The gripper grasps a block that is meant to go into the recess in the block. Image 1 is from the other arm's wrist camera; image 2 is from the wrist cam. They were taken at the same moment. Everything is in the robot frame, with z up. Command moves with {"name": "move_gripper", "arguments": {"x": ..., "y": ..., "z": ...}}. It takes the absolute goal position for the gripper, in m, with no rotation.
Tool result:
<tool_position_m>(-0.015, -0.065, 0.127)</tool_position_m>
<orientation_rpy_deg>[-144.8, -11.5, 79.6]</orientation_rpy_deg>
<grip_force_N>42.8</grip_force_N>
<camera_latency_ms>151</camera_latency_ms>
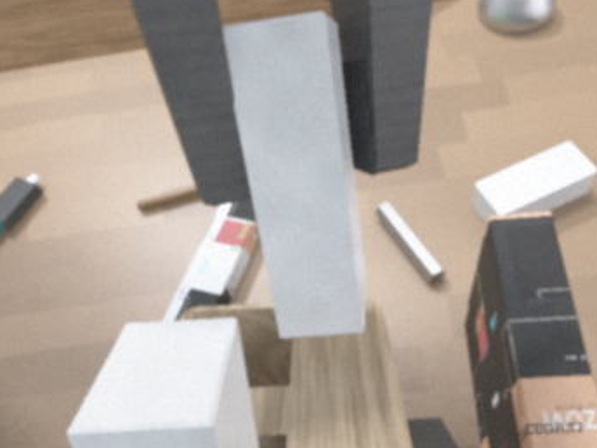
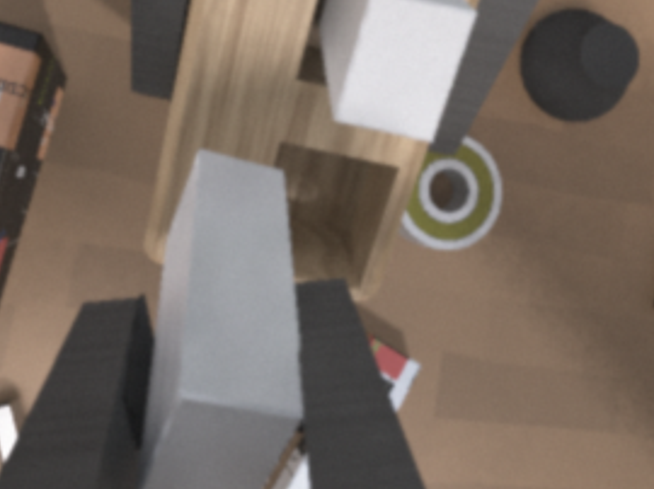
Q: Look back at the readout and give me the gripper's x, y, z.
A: (-0.015, -0.065, 0.127)
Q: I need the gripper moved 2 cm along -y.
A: {"name": "move_gripper", "arguments": {"x": -0.015, "y": -0.085, "z": 0.127}}
